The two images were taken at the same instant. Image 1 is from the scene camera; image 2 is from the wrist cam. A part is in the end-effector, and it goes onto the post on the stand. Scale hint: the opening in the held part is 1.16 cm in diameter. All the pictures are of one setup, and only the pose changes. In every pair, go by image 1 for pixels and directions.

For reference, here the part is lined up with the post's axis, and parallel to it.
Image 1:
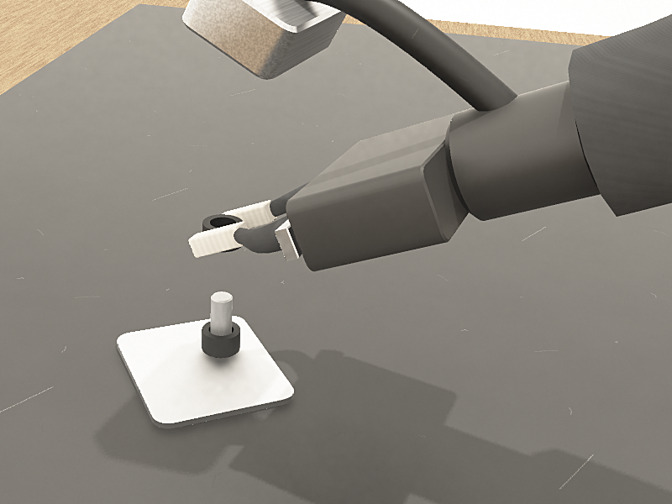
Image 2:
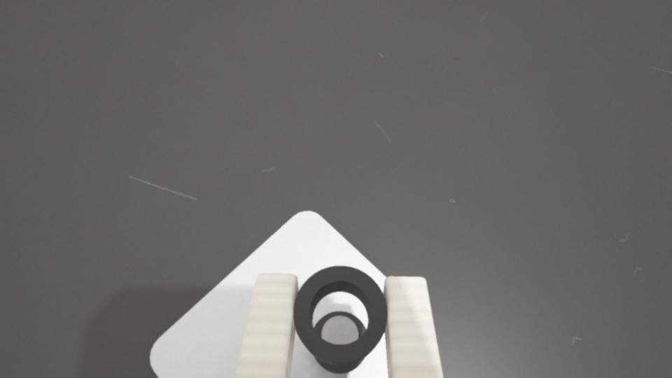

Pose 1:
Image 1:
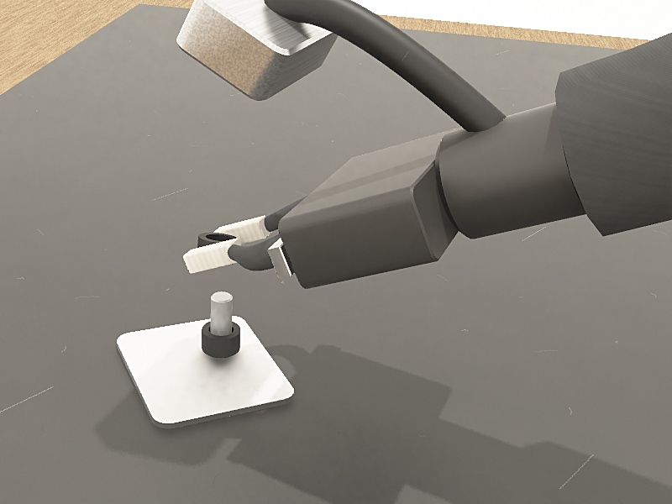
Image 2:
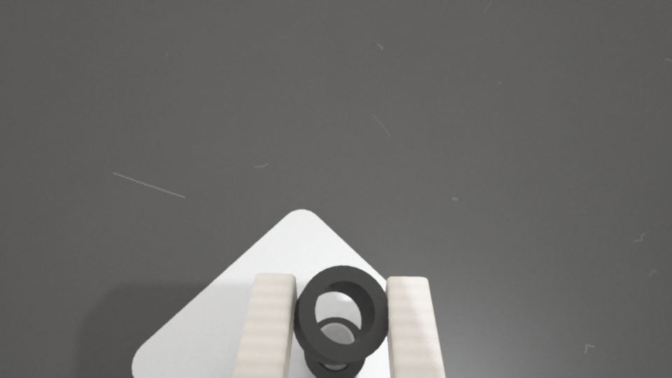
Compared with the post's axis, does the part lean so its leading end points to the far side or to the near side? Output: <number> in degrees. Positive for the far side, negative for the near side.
-11
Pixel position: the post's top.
(221, 296)
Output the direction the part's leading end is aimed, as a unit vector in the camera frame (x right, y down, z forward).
[-0.13, 0.96, 0.25]

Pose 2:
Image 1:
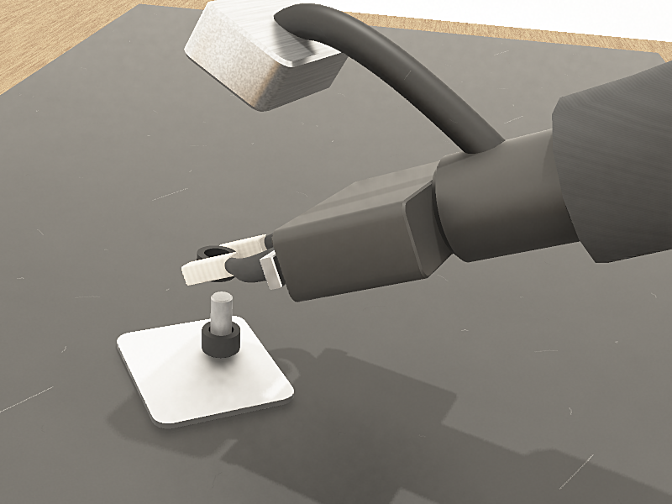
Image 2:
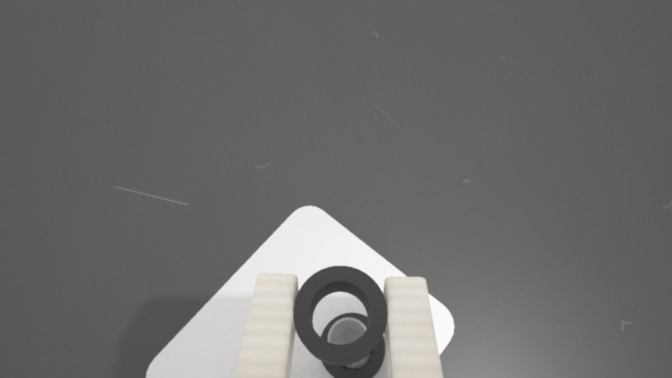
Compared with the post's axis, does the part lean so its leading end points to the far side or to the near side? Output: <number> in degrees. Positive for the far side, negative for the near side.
-3
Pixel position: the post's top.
(221, 296)
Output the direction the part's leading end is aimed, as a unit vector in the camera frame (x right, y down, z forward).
[-0.11, 0.92, 0.38]

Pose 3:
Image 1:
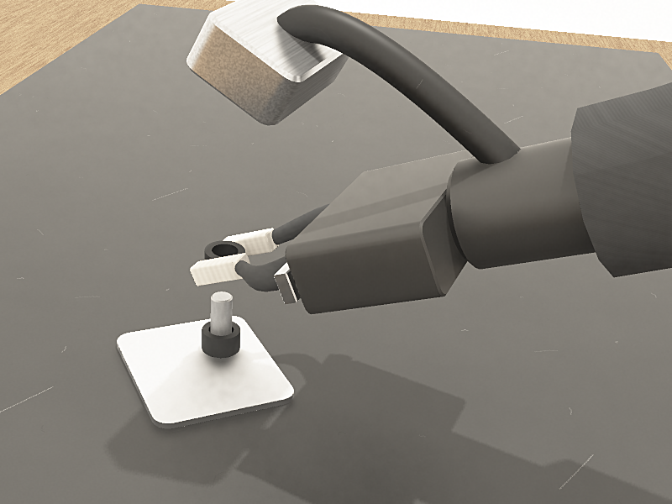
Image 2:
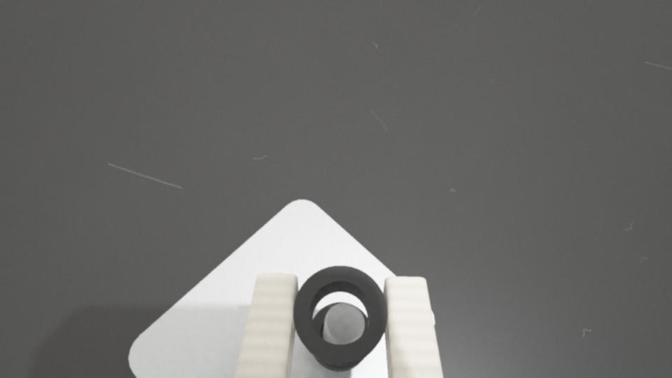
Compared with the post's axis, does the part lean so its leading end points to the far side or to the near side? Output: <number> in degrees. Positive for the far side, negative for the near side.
3
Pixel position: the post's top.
(221, 296)
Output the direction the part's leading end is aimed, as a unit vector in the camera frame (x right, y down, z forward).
[-0.09, 0.87, 0.49]

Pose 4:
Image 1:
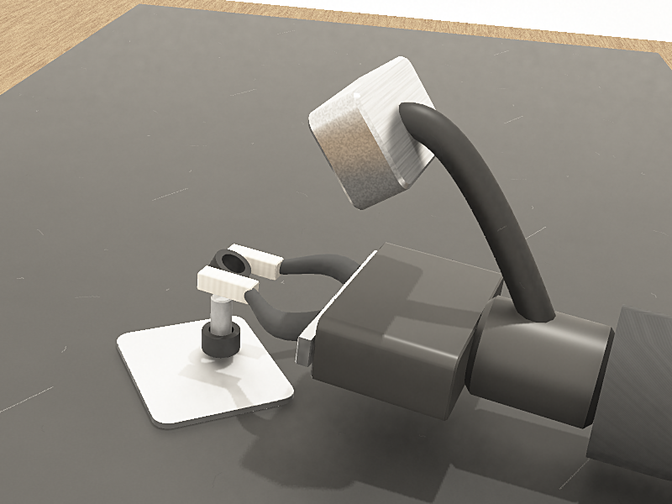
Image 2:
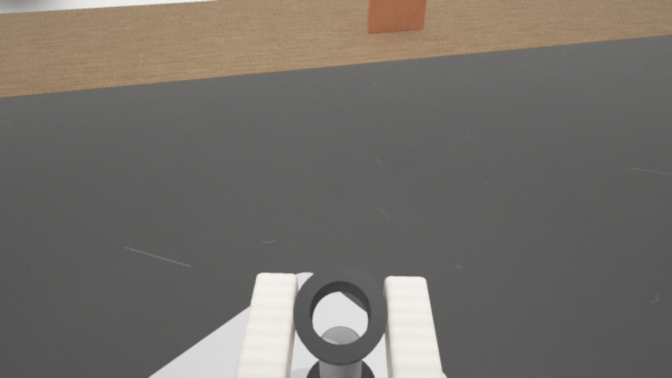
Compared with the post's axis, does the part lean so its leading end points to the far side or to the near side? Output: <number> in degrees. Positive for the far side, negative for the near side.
13
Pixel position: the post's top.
(221, 296)
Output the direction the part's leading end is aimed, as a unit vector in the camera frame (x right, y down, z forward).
[-0.51, 0.69, 0.52]

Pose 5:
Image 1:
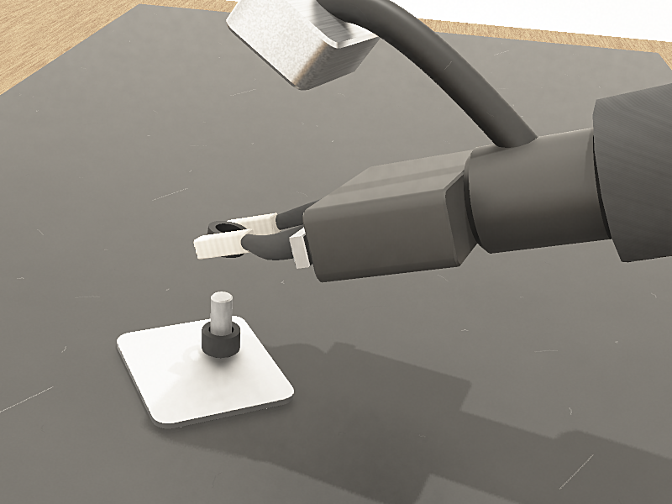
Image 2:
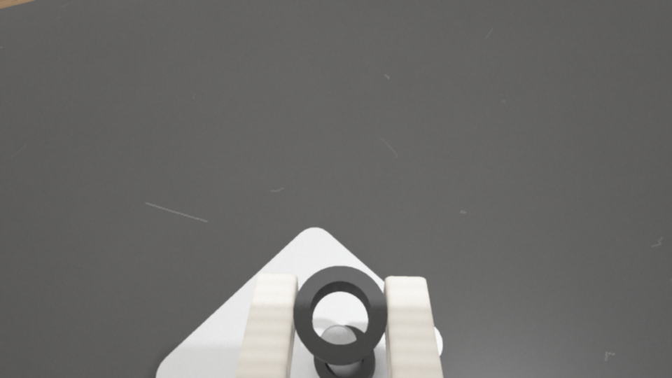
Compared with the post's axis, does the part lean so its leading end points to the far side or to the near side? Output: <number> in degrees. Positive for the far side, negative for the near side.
-3
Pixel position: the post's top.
(221, 296)
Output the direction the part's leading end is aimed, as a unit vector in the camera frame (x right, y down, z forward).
[-0.20, 0.90, 0.38]
